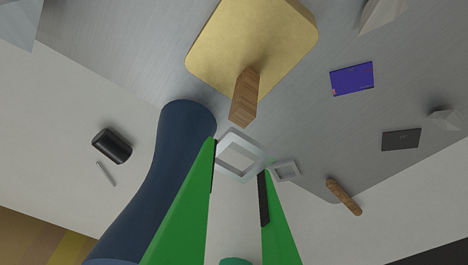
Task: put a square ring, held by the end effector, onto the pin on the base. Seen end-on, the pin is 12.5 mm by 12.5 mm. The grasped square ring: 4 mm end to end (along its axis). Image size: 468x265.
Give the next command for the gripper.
It's lined up and straight, so guide it straight on.

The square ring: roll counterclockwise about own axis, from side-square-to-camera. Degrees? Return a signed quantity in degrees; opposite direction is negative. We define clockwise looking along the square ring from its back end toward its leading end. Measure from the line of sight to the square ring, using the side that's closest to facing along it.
-30
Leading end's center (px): (238, 154)
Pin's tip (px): (241, 118)
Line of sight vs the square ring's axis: 47°
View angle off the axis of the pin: 39°
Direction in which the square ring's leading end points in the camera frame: [0.11, -0.68, 0.73]
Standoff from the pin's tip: 31.6 mm
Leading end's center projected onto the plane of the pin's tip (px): (243, 117)
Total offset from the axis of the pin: 1.5 mm
